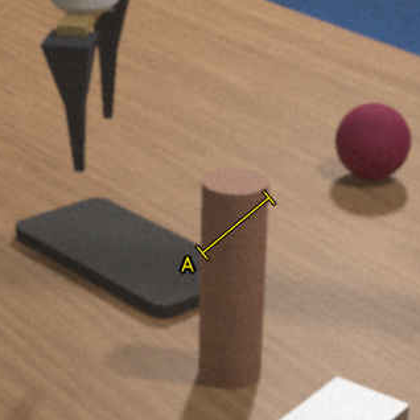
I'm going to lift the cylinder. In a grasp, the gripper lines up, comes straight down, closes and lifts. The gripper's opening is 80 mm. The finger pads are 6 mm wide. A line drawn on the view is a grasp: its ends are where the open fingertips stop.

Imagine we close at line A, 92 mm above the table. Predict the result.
It's held firmly, and lifts cleanly.
